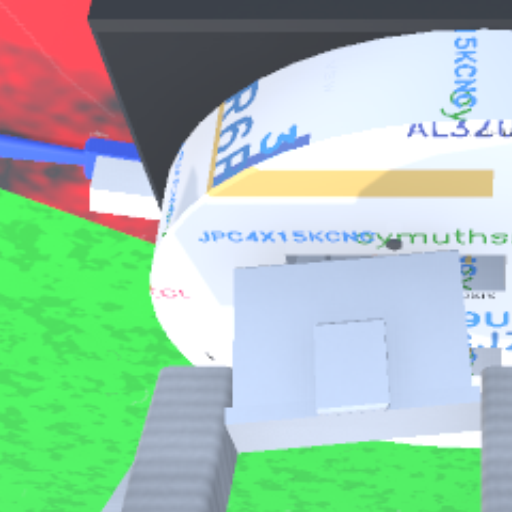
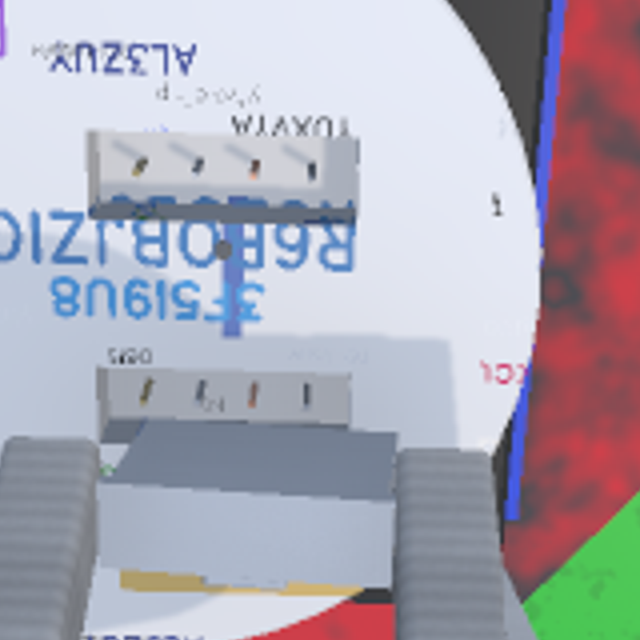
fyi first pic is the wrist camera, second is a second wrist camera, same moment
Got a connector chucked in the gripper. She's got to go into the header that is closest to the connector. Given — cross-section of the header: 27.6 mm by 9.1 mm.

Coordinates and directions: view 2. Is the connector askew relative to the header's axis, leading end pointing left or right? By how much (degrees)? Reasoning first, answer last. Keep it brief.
Leading end at (272, 461)
10 mm back along its center line: (259, 496)
If it were straight, that would be at (268, 500)
The difference has a component of 9.9 px left
At about 9.8 px/mm, that's 9.9 / 9.8 = 1.0 mm
Its back end leans asin(1.0 / 10) = 6° that way, so its leading end points right
Final answer: right, 6 deg
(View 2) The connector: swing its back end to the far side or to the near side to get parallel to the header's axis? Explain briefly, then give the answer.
Leading end at (272, 461)
10 mm back along its center line: (259, 496)
If it were straight, that would be at (268, 500)
The difference has a component of 2.6 px to the near side
At about 8.85 px/mm, that's 2.6 / 8.85 = 0.3 mm
Its back end leans asin(0.3 / 10) = 2° that way, so its leading end points to the far side
Final answer: far side
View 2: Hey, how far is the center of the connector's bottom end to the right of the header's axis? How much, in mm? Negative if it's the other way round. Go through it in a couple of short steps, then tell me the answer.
Leading end at (272, 461), header at (223, 409)
Gap along the axis ≈ 2.8 mm
Pushed straight in, it lands at (273, 450)
Its miss has a component of 55.7 px right
Scale that way ≈ 9.12 px/mm
Offset = 55.7 / 9.12 = 6.1 mm
Final answer: 6.1
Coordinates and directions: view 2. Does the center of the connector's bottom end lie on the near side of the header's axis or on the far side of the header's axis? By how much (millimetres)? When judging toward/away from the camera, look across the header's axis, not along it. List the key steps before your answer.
View 2: leading end at (272, 461), header at (223, 409)
View 1: leading end at (349, 274), header at (397, 273)
Let g be the gap along the axis, d the offset away from view 2's camera, and s the offset to the right in view 2
s ≈ 6.1 mm
In view 2 it looks 4.4 mm out along the axis: 0.38 g + 0.93 d - 0.05 s = 4.4
In view 1 it looks 0.3 mm out along the axis: 0.86 g - 0.5 d - 0.03 s = 0.3
Solving: g = 2.8 mm, d = 3.9 mm
Final answer: far side, 3.9 mm
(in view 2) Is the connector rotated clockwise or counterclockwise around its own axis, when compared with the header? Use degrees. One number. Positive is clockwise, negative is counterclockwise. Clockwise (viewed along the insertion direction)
0
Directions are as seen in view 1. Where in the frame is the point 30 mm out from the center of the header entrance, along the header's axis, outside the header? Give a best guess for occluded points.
(388, 501)
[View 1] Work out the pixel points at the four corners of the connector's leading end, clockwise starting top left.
(233, 266), (458, 248), (459, 280), (244, 299)
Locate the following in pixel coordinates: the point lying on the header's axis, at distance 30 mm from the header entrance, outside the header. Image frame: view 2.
(198, 533)
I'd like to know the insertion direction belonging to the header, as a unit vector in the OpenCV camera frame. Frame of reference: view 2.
[0.01, -0.42, 0.91]
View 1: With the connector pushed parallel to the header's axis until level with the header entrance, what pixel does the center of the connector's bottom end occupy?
(351, 254)
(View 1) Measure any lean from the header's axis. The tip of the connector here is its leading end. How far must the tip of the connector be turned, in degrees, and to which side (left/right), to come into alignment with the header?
6 degrees, right
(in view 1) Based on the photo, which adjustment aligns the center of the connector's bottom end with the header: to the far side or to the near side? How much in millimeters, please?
far side, 4.2 mm
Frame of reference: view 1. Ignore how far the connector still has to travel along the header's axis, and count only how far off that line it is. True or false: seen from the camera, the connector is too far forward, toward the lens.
True
